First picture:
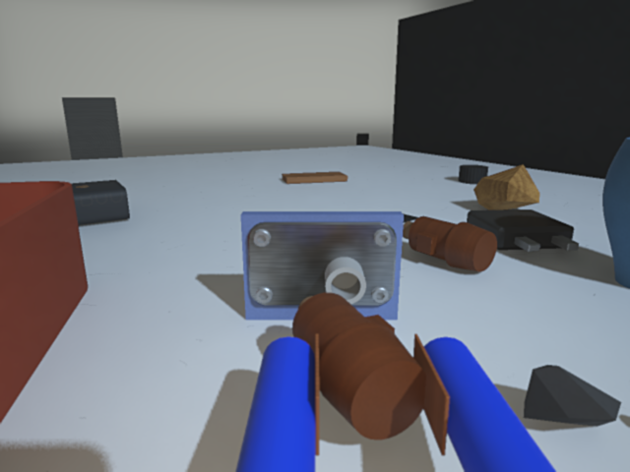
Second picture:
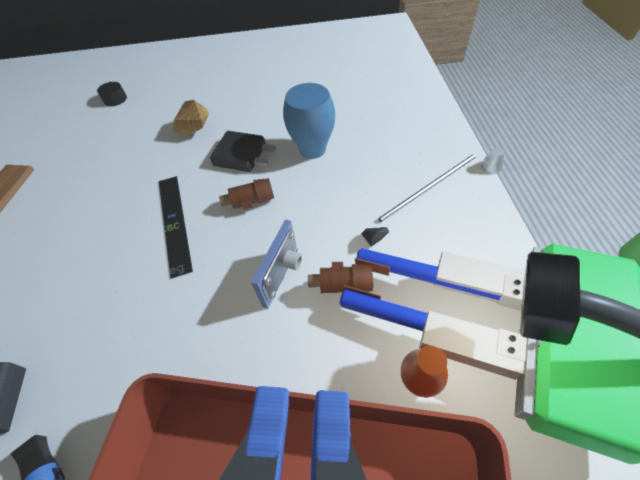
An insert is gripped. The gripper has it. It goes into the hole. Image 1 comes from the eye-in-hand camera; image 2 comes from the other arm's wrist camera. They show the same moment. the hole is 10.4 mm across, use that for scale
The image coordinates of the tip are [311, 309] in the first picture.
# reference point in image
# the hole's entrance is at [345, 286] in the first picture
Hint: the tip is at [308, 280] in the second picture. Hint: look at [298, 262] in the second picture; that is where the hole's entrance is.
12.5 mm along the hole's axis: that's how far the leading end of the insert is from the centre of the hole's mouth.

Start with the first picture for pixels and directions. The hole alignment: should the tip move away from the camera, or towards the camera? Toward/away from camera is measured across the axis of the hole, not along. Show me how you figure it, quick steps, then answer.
The first picture: tip at [311, 309], hole at [345, 286]
The second picture: tip at [308, 280], hole at [298, 262]
Let g be the gap along the axis, d the offset away from the first picture's camera, and s the offset to the right in the first picture
s ≈ -12.0 mm
In the first picture it looks 5.7 mm out along the axis: 0.4 g + 0.91 d + 0.09 s = 5.7
In the second picture it looks 11.1 mm out along the axis: 0.96 g + 0.26 d + 0.11 s = 11.1
Solving: g = 12.4 mm, d = 2.0 mm
Final answer: Towards
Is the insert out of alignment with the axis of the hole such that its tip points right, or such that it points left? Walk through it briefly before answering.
Tip at [311, 309]
30 mm back along its center line: [352, 356]
If it were straight, that would be at [310, 361]
The difference has a component of 42.1 px right
At about 3.84 px/mm, that's 42.1 / 3.84 = 11.0 mm
Its back end leans asin(11.0 / 30) = 22° that way, so its tip points left
Final answer: Left
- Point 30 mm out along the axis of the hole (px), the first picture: [352, 328]
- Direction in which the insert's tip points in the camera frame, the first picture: [-0.37, -0.26, 0.89]
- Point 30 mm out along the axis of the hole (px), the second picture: [334, 272]
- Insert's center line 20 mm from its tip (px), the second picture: [333, 279]
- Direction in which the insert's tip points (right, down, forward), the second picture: [-1.00, 0.04, 0.04]
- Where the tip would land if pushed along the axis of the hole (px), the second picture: [293, 276]
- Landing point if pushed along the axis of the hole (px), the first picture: [311, 293]
